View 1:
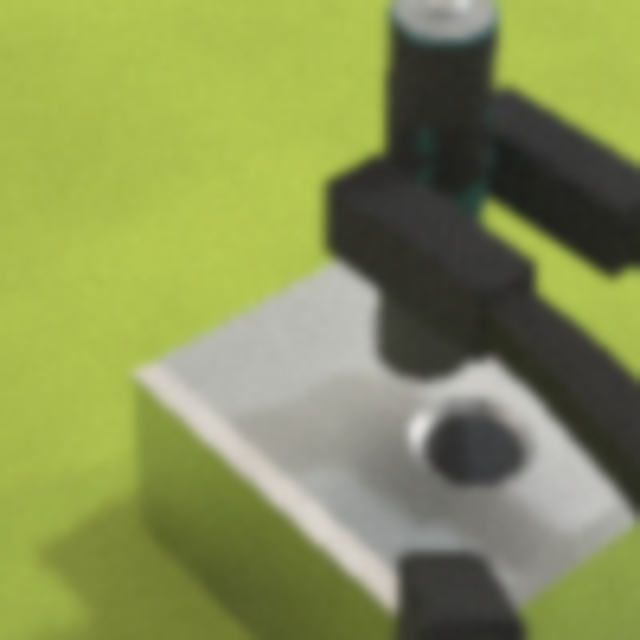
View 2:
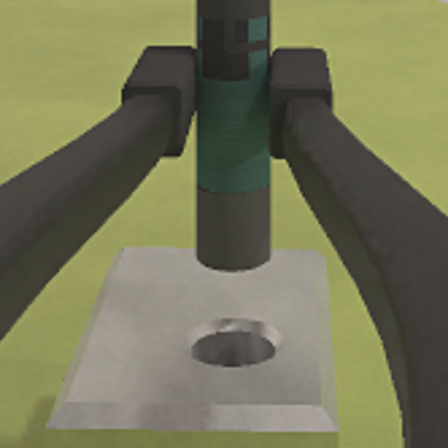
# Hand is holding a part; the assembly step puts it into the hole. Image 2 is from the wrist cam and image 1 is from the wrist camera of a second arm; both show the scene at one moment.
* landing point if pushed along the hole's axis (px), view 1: (419, 402)
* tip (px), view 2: (233, 257)

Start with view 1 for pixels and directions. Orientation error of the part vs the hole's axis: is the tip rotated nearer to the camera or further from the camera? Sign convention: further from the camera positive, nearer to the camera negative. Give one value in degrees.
+1
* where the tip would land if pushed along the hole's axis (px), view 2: (232, 314)
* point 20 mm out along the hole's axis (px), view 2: (236, 186)
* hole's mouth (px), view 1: (473, 440)
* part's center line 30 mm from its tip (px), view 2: (233, 39)
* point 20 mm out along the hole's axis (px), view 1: (486, 299)

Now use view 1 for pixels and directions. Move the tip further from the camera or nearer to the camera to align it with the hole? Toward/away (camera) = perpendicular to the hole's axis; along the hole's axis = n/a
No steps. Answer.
nearer
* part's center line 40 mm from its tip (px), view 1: (442, 44)

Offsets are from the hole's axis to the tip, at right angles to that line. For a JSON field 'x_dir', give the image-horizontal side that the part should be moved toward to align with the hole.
right

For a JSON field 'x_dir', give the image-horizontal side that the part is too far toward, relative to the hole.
left
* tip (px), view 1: (423, 350)
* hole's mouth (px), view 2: (233, 341)
